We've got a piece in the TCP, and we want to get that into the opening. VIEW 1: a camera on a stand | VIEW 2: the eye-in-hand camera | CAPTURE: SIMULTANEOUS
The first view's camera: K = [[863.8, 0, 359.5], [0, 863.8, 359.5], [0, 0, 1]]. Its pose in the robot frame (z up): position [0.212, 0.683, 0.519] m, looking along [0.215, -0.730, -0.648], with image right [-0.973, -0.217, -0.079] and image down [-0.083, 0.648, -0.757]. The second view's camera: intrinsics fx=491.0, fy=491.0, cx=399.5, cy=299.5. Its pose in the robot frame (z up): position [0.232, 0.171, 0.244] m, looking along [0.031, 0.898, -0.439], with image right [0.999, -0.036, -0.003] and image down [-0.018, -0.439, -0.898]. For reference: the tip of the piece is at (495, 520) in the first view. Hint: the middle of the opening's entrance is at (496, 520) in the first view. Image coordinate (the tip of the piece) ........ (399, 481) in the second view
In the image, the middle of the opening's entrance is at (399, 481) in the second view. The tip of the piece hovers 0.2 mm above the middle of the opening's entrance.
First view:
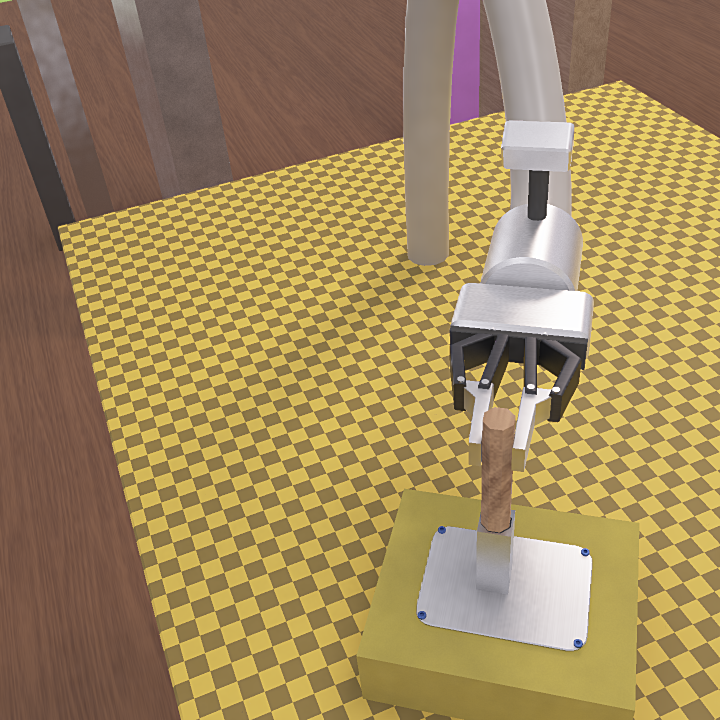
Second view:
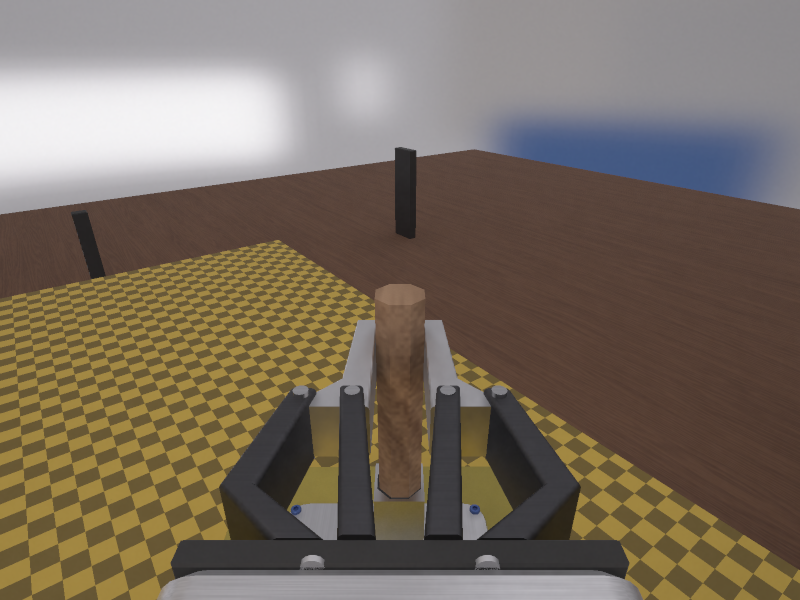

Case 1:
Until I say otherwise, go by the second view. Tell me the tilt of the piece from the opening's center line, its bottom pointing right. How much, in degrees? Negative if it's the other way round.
0

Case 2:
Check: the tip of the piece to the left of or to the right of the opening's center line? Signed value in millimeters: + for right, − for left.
0
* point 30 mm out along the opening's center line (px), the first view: (497, 489)
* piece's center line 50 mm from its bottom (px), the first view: (497, 467)
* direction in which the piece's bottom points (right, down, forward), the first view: [0.08, 0.76, 0.65]
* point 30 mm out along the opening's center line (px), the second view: (398, 427)
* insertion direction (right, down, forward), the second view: [0.00, 0.90, 0.44]
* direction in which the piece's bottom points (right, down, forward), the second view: [0.00, 0.90, 0.44]
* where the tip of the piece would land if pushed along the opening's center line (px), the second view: (400, 481)
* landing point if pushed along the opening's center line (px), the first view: (495, 520)

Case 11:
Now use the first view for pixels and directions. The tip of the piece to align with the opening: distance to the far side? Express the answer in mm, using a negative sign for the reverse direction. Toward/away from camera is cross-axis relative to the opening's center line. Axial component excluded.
0
